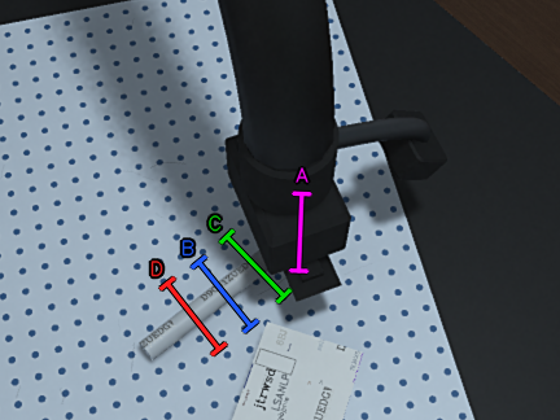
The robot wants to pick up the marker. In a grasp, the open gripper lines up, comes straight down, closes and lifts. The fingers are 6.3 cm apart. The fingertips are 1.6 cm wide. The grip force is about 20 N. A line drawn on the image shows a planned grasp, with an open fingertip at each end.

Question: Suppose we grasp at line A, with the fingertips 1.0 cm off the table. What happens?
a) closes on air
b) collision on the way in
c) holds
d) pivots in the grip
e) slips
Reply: e
